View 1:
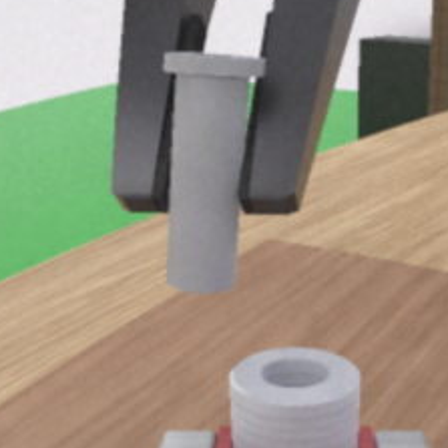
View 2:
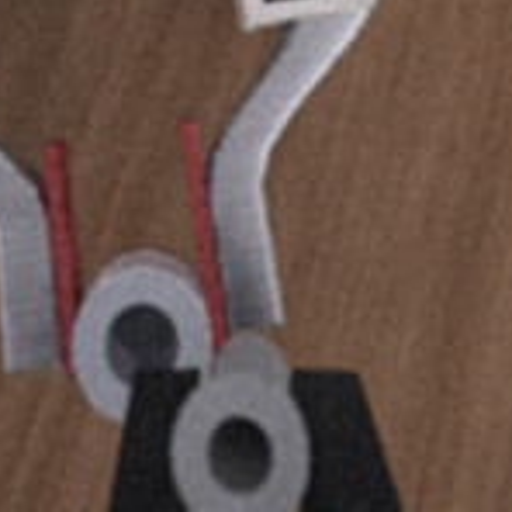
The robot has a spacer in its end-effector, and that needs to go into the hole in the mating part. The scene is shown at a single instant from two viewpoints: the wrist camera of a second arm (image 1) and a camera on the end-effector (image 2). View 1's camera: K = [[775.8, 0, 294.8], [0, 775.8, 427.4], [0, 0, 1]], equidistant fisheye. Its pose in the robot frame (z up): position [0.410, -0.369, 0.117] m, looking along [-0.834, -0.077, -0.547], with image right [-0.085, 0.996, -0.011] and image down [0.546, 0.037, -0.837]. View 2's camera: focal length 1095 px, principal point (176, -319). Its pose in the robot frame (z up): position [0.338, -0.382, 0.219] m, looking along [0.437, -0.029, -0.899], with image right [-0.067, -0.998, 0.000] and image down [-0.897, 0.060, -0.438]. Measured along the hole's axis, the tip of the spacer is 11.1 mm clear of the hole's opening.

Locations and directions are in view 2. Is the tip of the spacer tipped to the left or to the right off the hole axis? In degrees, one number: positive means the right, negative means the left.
6
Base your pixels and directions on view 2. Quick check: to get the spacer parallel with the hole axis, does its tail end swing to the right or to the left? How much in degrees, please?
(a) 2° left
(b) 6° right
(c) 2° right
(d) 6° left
b
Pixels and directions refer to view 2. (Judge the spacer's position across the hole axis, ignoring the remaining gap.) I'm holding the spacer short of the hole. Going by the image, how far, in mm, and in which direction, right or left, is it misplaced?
12 mm, right
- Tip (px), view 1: (200, 281)
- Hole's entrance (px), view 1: (294, 372)
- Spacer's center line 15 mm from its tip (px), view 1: (207, 163)
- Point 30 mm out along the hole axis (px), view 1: (294, 133)
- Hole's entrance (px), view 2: (141, 345)
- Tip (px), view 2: (250, 379)
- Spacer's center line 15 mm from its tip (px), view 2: (245, 415)
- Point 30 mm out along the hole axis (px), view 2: (132, 406)
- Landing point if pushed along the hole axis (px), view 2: (244, 359)
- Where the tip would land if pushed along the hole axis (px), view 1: (205, 362)
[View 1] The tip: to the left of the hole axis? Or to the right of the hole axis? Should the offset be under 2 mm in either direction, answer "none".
Left
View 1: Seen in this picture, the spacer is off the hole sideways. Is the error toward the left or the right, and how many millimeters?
Toward the left, 12 mm
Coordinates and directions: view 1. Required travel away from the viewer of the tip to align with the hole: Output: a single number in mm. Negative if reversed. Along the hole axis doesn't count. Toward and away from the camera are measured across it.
-4
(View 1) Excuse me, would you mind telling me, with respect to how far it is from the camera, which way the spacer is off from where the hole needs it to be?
Too far from the camera
